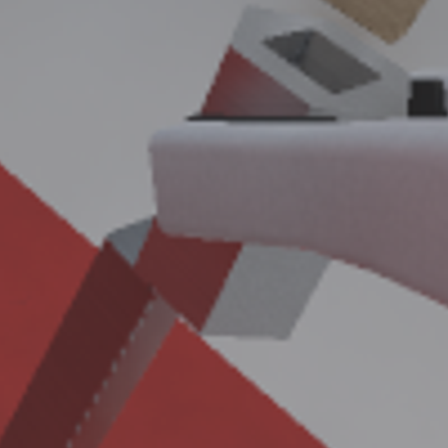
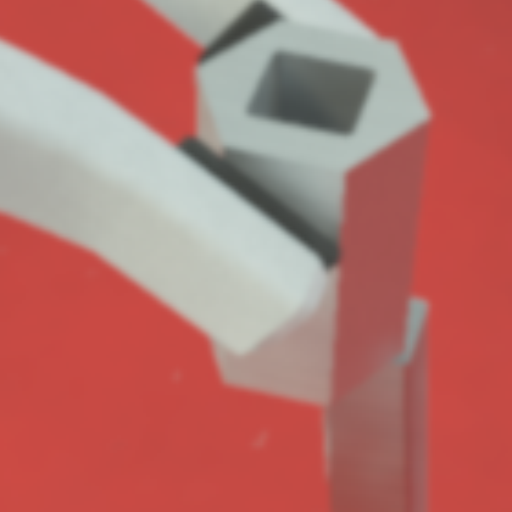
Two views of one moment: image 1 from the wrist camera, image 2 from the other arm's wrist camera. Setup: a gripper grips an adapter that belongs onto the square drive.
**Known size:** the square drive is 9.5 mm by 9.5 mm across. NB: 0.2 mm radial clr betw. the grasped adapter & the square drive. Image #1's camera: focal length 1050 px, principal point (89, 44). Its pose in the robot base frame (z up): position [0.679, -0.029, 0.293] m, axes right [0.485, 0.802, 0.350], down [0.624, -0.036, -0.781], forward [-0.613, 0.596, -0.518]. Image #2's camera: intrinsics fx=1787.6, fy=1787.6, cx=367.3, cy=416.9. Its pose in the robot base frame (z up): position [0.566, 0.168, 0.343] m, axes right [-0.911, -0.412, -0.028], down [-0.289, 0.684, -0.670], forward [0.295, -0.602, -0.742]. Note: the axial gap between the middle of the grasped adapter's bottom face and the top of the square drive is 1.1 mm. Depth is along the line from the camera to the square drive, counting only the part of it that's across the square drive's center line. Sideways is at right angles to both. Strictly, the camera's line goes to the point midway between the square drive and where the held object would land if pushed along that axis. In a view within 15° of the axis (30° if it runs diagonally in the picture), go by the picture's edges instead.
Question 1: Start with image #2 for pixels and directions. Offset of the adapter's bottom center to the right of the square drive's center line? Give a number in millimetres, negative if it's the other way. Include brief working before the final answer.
Bottom at (302, 330), square drive at (373, 325)
Gap along the axis ≈ 1.1 mm
Pushed straight on, it lands at (302, 338)
Its miss has a component of 71.5 px to the left
Scale that way ≈ 9.74 px/mm
Offset = 71.5 / 9.74 = 7.3 mm
=> -7.3

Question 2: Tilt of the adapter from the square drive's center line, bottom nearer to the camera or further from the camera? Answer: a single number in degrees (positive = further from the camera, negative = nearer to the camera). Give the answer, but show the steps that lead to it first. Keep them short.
If it were straight, the adapter would be seen about 45° from end-on
It's seen about 44° from end-on
Its upper end leans 45 - 44 = 1° nearer to the camera, so its bottom points further from the camera
=> +1

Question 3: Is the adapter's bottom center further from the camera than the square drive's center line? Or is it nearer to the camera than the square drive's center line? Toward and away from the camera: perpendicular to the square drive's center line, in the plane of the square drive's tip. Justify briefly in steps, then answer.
Image #2: bottom at (302, 330), square drive at (373, 325)
Image #1: bottom at (216, 277), square drive at (157, 251)
Let g be the gap along the axis, d the offset away from image #2's camera, and s the offset to the right in image #2
s ≈ -7.3 mm
In image #2 it looks -0.3 mm out along the axis: 0.71 g + 0.71 d + 0.02 s = -0.3
In image #1 it looks 0.9 mm out along the axis: 0.77 g - 0.63 d + 0.09 s = 0.9
Solving: g = 1.0 mm, d = -1.2 mm
=> Nearer

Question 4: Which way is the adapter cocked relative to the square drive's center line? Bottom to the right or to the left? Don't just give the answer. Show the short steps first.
Bottom at (302, 330)
30 mm back along its center line: (311, 99)
If it were straight, that would be at (283, 94)
The difference has a component of 28.2 px to the right
At about 11.18 px/mm, that's 28.2 / 11.18 = 2.5 mm
Its upper end leans asin(2.5 / 30) = 5° that way, so its bottom points to the left
=> Left
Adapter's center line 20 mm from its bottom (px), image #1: (282, 142)
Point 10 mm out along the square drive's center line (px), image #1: (191, 191)
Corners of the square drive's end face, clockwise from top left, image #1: (103, 234), (157, 213), (209, 268), (156, 293)
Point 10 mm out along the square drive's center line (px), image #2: (370, 253)
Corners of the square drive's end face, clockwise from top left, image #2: (340, 287), (428, 300), (407, 365), (316, 350)
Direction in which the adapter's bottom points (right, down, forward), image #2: [-0.06, 0.65, 0.75]
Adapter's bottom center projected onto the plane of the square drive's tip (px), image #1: (213, 283)

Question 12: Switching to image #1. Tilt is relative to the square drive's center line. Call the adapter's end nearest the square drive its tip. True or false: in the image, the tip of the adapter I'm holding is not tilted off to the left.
True

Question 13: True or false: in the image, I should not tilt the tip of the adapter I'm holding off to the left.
False
